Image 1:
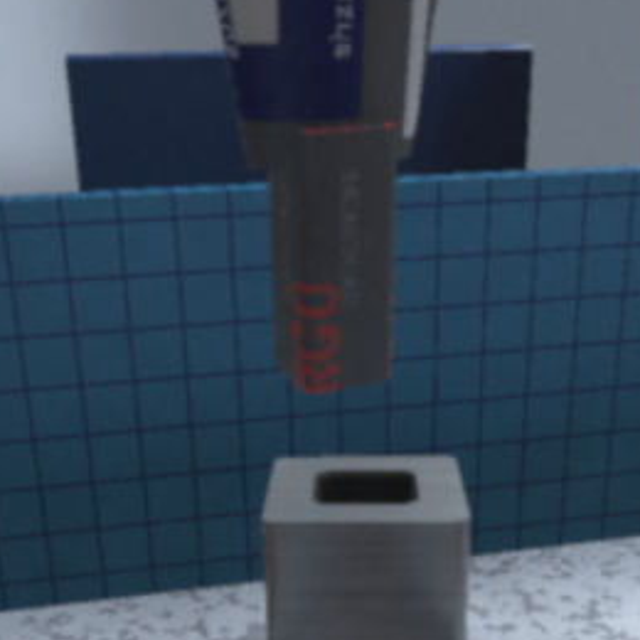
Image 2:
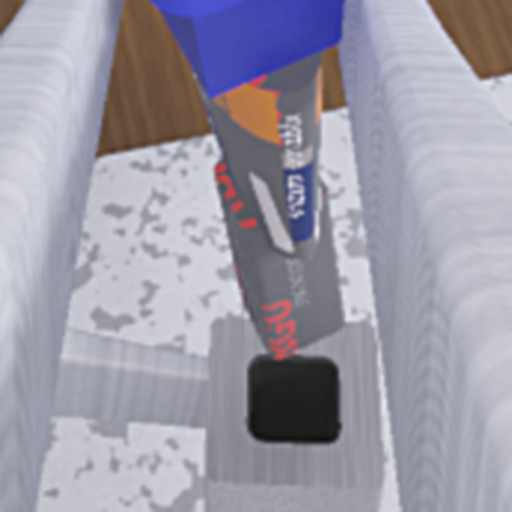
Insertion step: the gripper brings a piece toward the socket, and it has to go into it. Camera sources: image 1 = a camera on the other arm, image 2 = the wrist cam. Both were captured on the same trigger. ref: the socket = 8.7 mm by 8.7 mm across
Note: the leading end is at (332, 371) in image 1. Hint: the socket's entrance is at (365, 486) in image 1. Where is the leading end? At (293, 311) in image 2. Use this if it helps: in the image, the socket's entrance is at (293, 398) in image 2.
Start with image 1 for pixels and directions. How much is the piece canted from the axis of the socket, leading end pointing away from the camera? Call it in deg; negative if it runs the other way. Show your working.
If it were straight, the piece would be seen about 76° from end-on
It's seen about 68° from end-on
Its tail end leans 76 - 68 = 8° toward the camera, so its leading end points away from the camera
So: 8
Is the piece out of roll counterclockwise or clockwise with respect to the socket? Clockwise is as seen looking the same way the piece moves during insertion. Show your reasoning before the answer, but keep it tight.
Across its leading end, its midline runs from (290, 378) to (373, 364)
Matched to the socket, that would run from (287, 371) to (377, 371)
So it's rolled about 26° counterclockwise
So: Counterclockwise
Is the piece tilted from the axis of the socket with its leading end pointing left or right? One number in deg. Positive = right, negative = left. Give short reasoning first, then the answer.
Leading end at (332, 371)
20 mm back along its center line: (331, 135)
If it were straight, that would be at (328, 131)
The difference has a component of 3.1 px right
At about 12.43 px/mm, that's 3.1 / 12.43 = 0.2 mm
Its tail end leans asin(0.2 / 20) = 1° that way, so its leading end points left
So: -1
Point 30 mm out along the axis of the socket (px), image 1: (363, 142)
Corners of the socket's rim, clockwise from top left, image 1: (319, 471), (410, 471), (414, 502), (316, 503)
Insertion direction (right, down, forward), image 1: [0.01, 0.93, 0.36]
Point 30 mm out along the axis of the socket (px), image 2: (307, 217)
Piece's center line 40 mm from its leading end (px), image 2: (243, 35)
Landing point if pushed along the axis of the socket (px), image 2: (288, 371)
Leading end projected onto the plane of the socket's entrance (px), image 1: (334, 488)
